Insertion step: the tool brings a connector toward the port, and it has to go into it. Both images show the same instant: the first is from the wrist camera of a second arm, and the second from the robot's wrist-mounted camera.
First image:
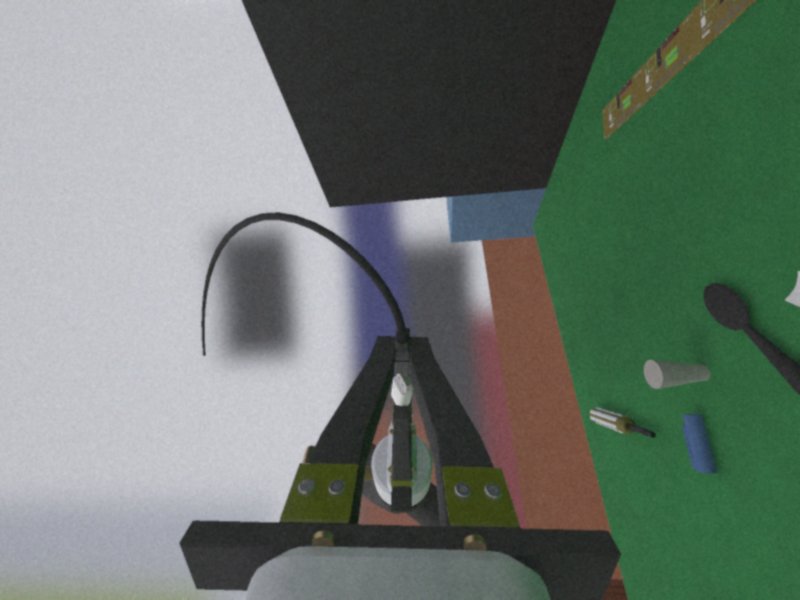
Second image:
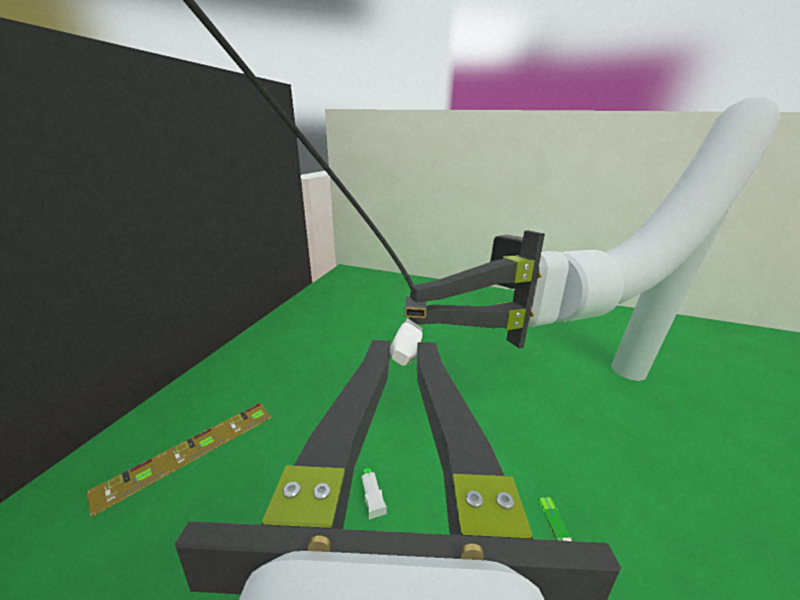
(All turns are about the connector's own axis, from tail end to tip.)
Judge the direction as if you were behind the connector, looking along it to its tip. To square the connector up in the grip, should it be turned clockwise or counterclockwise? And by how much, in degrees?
Counterclockwise, 30°
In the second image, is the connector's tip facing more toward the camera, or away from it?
Away
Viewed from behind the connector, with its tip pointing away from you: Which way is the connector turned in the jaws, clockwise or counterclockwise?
Clockwise
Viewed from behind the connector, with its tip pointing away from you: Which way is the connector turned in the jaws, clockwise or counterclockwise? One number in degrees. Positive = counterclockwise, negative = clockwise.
-30
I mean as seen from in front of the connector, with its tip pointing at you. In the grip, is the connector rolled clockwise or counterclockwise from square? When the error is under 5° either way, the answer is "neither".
Counterclockwise
